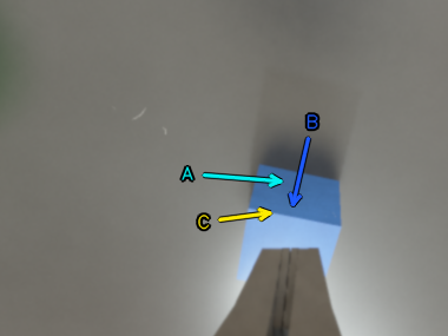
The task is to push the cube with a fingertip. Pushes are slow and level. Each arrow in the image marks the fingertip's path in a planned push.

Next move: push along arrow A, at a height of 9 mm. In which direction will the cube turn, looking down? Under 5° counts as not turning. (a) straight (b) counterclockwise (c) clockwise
c
